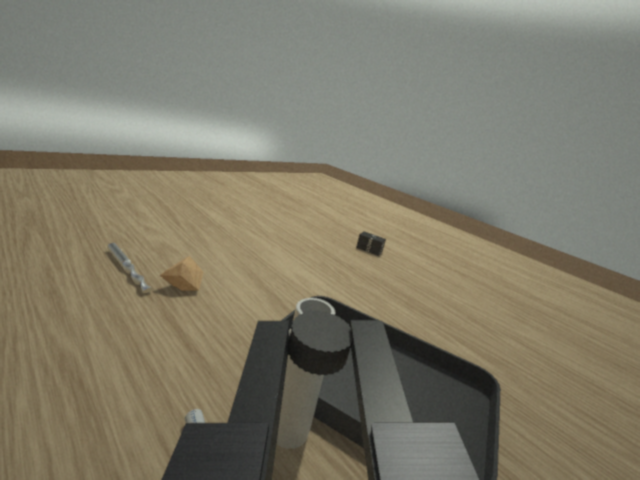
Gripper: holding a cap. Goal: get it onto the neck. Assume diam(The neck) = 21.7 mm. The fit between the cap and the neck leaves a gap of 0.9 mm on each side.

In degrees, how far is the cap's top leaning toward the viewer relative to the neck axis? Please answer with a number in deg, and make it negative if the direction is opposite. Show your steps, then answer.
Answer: If it were straight, the cap would be seen about 50° from end-on
It's seen about 50° from end-on
Its top leans 50 - 50 = 0°
=> 0
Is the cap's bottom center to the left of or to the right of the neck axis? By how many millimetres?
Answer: Right, 5.6 mm
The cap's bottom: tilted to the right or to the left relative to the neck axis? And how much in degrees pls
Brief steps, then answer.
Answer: Bottom at [317, 352]
10 mm back along its center line: [321, 334]
If it were straight, that would be at [321, 334]
The difference has a component of 0.1 px to the right
At about 2.3 px/mm, that's 0.1 / 2.3 = 0.0 mm
Its top leans asin(0.0 / 10) = 0° that way
=> 0°
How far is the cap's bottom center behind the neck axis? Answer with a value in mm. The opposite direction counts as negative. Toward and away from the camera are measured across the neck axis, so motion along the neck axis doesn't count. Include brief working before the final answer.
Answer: Bottom at [317, 352], neck at [315, 308]
Gap along the axis ≈ 1.8 mm
Pushed straight on, it lands at [316, 355]
Its miss has a component of 44.8 px toward the viewer
Scale that way ≈ 1.22 px/mm
Offset = 44.8 / 1.22 = 36.7 mm
=> -36.7
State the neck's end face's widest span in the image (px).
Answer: 38 px
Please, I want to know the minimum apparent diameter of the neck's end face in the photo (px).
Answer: 21 px
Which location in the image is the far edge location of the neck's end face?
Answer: [318, 299]
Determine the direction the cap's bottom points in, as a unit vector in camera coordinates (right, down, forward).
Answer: [-0.19, 0.91, 0.38]
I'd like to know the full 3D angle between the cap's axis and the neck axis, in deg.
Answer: 1°
